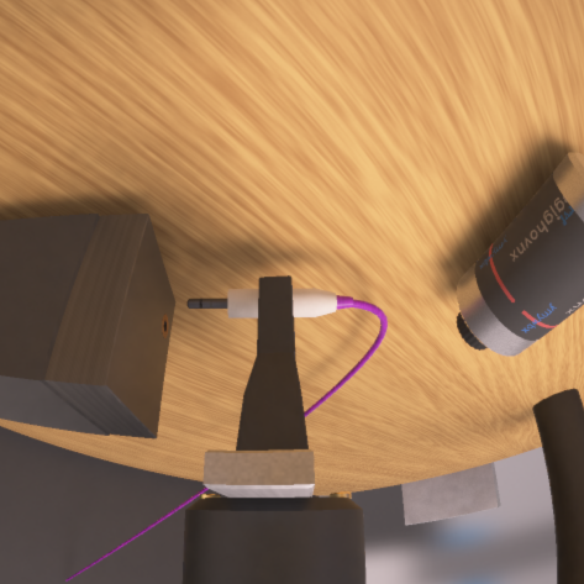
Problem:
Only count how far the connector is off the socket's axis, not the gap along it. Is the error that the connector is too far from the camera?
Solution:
No
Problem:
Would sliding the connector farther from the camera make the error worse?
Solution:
No
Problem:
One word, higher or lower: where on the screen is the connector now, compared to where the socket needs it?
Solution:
higher
